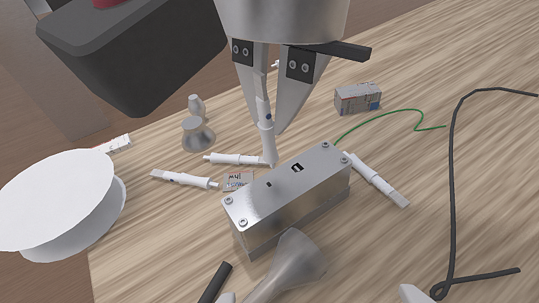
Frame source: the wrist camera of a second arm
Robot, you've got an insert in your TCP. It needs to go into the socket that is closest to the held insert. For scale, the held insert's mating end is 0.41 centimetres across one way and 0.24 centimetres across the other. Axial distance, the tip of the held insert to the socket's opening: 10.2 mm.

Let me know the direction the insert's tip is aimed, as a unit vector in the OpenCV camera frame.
[0.11, 0.71, 0.70]
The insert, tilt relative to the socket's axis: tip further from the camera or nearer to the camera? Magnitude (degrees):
nearer, 1°
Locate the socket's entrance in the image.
(269, 184)
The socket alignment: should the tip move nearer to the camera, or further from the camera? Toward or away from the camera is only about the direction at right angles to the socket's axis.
nearer
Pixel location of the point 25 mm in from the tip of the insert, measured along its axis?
(268, 143)
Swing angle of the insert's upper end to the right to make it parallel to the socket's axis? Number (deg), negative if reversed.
0
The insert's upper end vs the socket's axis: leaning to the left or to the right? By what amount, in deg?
0°
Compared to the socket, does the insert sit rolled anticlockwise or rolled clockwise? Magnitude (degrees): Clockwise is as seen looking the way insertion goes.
Can't tell exactly from this view: probably between 43° clockwise and 14° anticlockwise. I'd look again from closer, or from another side.
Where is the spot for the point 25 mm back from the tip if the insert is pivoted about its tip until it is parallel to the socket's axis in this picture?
(268, 144)
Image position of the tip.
(272, 167)
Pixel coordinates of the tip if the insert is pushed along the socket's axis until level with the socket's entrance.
(273, 175)
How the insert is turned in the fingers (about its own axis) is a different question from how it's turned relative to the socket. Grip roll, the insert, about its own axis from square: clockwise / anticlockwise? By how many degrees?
Hard to tell from this view: probably between 35° clockwise and 22° anticlockwise. I'd look again from closer, or from another side.
